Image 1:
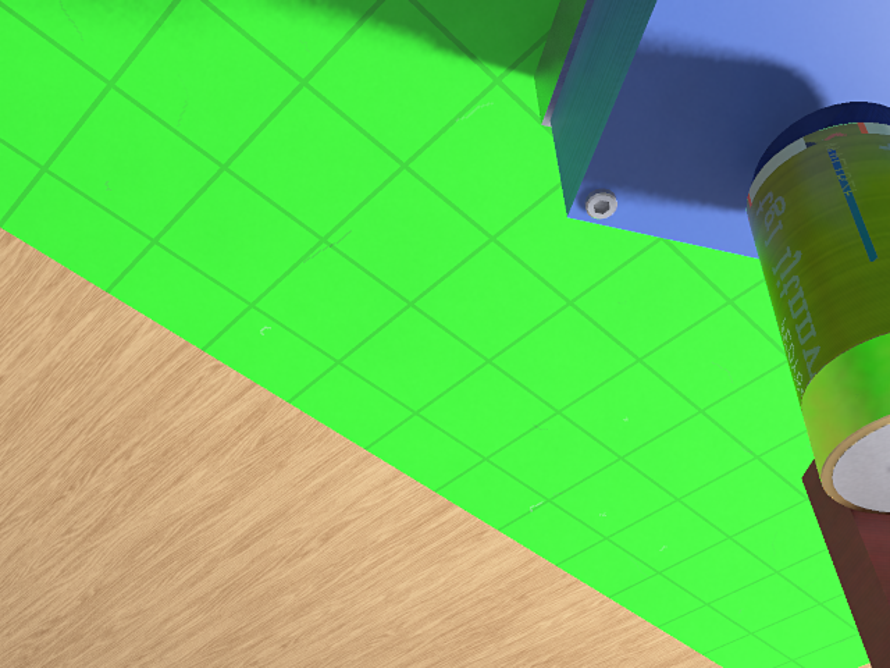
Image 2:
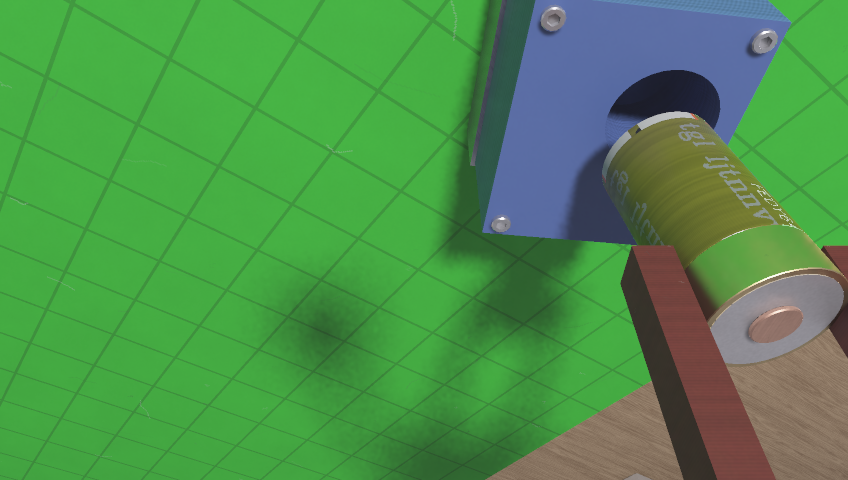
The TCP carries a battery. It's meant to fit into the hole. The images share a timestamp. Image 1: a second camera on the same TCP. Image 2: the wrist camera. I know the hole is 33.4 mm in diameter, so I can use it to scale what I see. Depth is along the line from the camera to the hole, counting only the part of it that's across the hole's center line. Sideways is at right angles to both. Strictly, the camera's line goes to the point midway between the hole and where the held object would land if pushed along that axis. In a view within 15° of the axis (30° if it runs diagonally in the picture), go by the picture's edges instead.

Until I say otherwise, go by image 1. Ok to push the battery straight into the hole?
Not yet. Tilt the battery's tail end 6° to the right and 5° toward the viewer, pivoting on its tip. Move the battery 1.4 mm to the right and 6.5 mm away from the viewer. Then slide it straight in.
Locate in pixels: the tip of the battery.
(834, 191)
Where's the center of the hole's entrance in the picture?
(834, 175)
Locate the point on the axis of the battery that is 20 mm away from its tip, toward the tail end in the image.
(862, 266)
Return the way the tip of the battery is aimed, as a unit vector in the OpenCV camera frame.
[0.03, -0.77, 0.64]
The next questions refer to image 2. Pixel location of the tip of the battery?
(656, 160)
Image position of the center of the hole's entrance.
(661, 121)
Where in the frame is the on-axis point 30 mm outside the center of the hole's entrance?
(694, 182)
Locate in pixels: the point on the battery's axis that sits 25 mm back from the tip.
(697, 216)
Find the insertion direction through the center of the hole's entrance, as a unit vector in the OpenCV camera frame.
[0.00, -0.67, 0.74]
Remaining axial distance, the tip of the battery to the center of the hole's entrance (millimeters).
12.3 mm
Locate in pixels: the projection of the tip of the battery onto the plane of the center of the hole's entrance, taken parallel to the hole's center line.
(645, 137)
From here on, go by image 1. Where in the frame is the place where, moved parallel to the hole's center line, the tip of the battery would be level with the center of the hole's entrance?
(815, 157)
